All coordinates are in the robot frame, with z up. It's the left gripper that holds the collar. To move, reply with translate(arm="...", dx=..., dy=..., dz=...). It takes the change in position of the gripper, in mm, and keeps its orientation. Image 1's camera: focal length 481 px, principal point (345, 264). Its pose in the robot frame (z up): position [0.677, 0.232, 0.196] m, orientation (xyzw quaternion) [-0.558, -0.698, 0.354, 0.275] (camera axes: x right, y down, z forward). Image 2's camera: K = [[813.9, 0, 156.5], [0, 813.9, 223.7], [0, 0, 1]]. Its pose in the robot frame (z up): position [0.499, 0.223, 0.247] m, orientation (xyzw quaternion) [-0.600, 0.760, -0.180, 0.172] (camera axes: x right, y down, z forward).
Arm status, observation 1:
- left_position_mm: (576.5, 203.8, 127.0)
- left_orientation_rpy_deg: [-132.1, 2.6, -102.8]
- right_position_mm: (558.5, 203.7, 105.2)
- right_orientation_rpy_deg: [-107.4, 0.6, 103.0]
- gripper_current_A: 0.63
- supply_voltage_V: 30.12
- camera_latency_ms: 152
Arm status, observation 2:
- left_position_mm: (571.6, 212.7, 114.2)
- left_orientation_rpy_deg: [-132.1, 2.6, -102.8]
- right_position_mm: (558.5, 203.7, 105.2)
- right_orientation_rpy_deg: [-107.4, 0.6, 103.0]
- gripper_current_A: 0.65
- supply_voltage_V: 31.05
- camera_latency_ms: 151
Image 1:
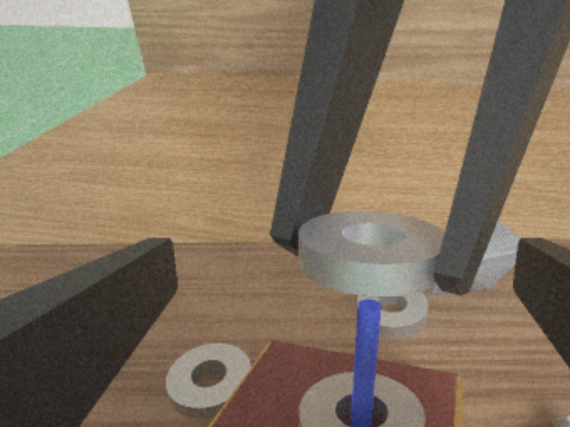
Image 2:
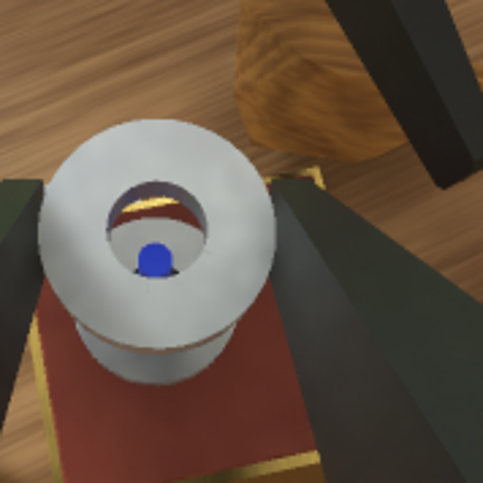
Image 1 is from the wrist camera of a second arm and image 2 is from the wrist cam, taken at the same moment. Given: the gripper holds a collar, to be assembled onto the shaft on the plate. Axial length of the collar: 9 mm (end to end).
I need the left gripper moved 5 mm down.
translate(arm="left", dx=0.0, dy=0.0, dz=-5.0)

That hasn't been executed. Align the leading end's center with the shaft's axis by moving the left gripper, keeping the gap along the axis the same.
translate(arm="left", dx=0.1, dy=0.3, dz=0.0)
